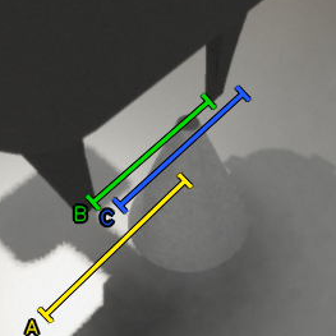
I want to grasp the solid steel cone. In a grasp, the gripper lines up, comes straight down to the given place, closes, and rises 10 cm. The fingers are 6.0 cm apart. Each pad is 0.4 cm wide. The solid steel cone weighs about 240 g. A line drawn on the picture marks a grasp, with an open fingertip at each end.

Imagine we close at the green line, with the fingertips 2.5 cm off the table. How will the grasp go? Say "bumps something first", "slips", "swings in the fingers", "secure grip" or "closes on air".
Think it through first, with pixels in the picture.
Open fingertips: [93, 202] and [208, 101]
Way in: clear.
Between the pads: nothing. They close 0.2 cm to the side of it.
Answer: closes on air
